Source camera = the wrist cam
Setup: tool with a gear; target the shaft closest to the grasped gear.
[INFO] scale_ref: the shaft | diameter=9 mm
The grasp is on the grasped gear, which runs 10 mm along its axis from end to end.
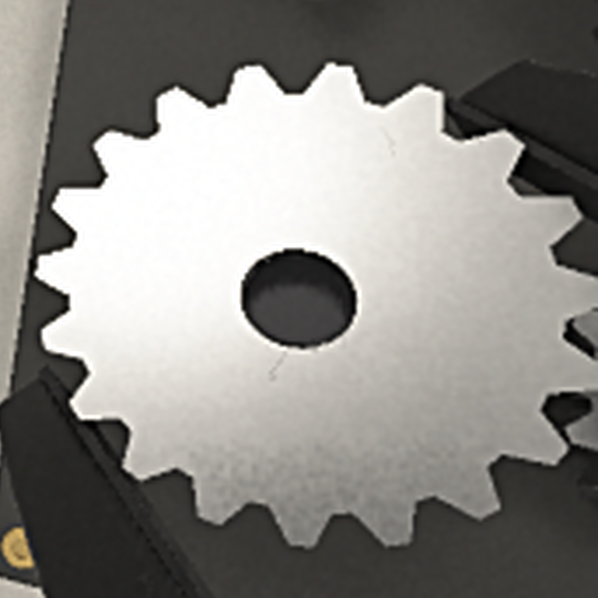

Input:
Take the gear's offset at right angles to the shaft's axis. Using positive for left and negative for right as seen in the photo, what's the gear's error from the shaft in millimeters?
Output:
+0.8 mm

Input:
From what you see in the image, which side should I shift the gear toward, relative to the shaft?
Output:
The right

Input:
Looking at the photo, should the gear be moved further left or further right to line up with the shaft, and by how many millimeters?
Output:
Further right, 0.8 mm

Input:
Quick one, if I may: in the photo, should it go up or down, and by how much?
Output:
Up, 0.8 mm
